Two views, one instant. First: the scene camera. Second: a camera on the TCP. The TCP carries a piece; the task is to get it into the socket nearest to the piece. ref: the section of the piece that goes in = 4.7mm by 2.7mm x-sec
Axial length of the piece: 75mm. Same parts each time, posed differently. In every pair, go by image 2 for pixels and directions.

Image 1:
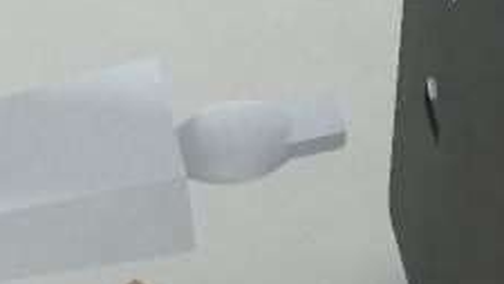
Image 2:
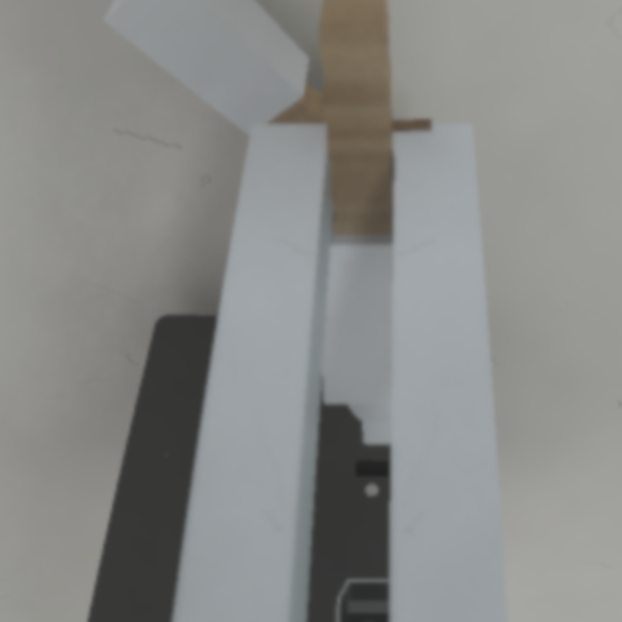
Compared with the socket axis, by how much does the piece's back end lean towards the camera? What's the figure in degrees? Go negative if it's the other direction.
-2.2

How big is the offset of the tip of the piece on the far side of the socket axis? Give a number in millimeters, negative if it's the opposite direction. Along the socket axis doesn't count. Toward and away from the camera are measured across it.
0

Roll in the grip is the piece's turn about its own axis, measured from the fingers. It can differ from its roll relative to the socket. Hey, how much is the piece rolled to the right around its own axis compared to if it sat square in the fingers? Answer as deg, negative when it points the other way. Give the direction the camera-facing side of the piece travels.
0.0

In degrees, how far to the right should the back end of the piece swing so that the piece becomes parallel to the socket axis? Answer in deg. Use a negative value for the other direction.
1.2
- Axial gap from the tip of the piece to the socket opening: 9 mm

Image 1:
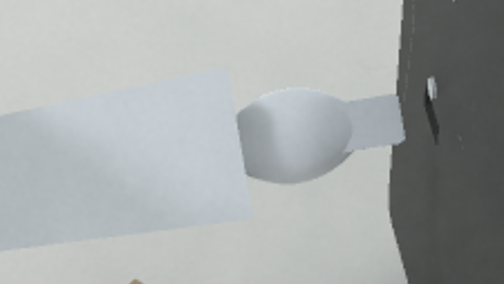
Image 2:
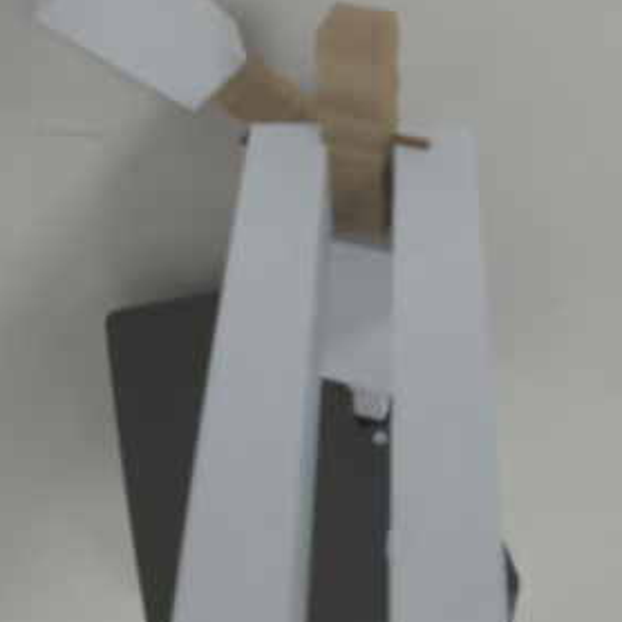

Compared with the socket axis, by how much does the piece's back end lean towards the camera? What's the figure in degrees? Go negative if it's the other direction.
0.0

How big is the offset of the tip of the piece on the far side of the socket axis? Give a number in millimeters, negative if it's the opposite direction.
-1

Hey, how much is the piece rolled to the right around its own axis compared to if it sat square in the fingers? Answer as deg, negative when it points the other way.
-17.2

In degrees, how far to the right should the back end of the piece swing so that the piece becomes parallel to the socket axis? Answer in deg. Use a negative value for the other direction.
0.0
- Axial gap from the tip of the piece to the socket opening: 3 mm
